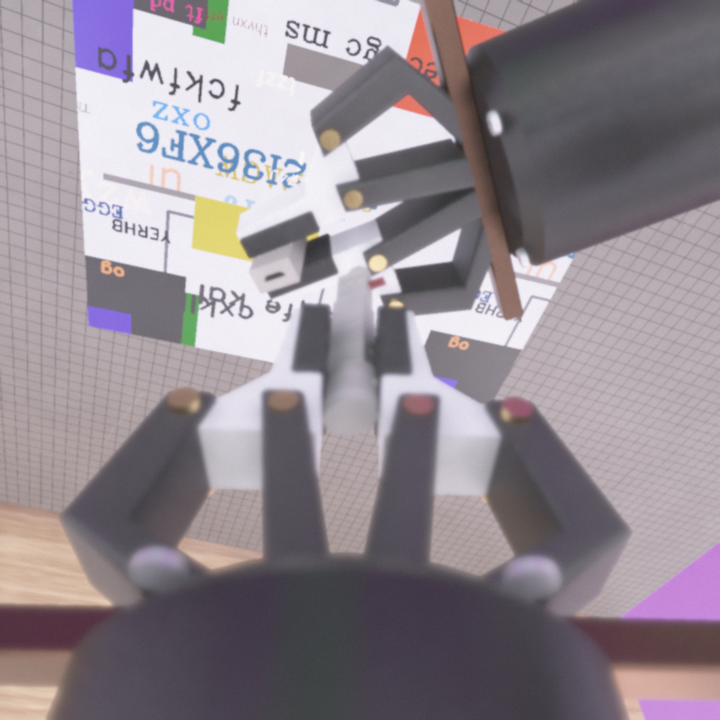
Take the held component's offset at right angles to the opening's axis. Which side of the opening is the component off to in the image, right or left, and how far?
Right, 20 mm
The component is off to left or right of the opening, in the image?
Right
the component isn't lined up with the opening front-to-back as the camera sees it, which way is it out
forward, toward the camera
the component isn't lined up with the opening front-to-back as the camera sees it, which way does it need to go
back, away from the camera
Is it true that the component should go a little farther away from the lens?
Yes
